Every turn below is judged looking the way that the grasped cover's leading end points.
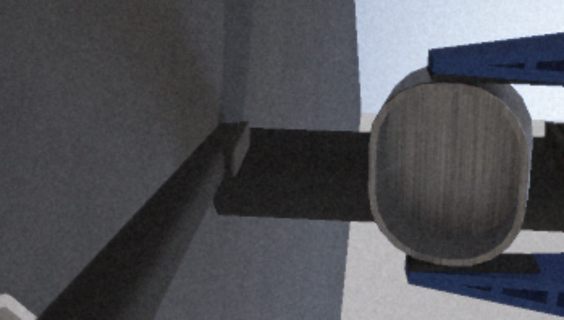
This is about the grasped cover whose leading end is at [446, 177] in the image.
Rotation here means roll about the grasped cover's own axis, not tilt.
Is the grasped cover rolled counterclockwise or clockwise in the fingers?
clockwise
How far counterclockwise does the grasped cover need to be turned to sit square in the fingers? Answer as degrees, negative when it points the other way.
4.0
